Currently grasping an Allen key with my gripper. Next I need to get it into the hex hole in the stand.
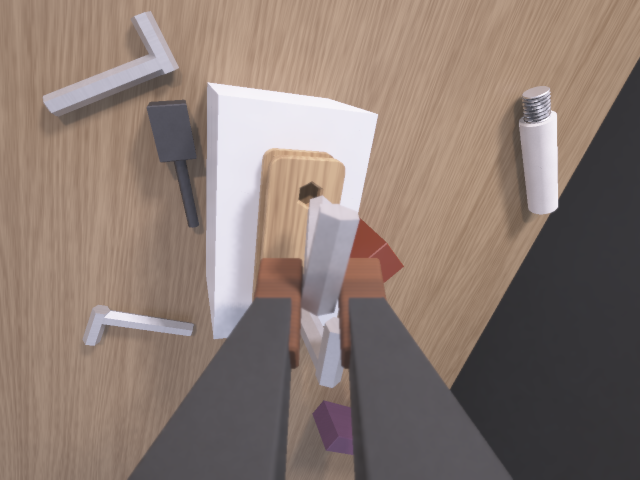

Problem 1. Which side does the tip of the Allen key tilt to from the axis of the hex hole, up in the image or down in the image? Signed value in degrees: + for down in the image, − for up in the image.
2.9

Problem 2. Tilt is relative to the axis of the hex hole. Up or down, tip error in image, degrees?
Down 2.9°

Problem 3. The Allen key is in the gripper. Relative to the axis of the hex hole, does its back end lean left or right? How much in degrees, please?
left, 19.2°

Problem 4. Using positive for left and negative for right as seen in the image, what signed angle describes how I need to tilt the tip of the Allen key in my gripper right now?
19.2°

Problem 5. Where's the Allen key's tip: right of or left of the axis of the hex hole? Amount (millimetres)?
0.0 mm
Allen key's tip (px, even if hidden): [319, 206]
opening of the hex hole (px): [310, 195]
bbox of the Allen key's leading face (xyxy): [309, 197, 329, 216]
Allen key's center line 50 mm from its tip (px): [320, 281]
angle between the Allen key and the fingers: 16.3°
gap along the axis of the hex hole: 11.1 mm
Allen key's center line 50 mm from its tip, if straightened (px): [389, 283]
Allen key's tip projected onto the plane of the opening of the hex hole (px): [310, 196]
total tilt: 19.4°
